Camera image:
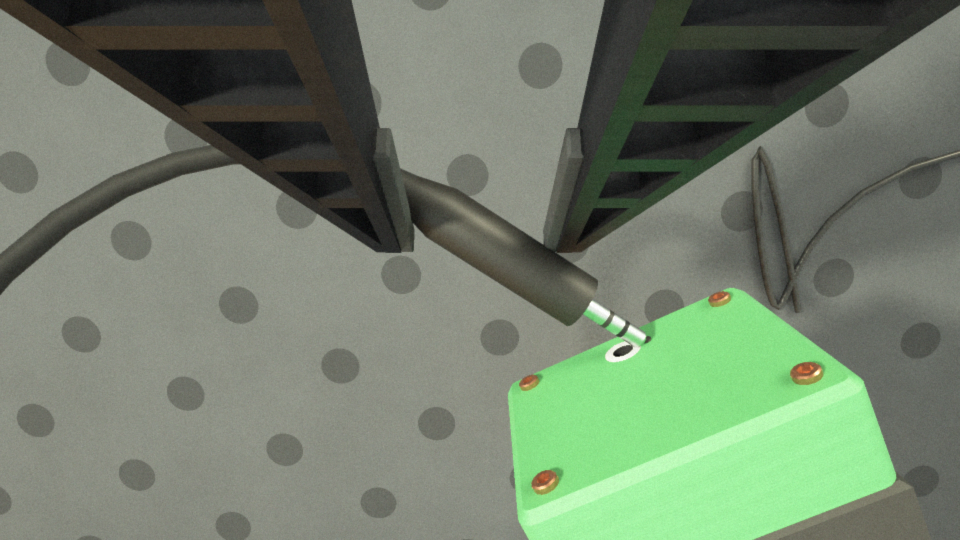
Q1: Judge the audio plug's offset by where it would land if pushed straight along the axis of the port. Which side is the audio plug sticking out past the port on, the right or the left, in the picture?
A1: right
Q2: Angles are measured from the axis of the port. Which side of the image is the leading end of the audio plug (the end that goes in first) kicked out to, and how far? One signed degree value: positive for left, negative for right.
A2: -31°
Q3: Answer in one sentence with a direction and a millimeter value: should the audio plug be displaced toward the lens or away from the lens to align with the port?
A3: It should be displaced 0.8 mm away from the lens.
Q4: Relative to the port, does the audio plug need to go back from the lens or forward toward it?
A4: Back from the lens, 0.8 mm.
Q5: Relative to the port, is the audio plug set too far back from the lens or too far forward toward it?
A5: Too far forward toward the lens, 0.8 mm.
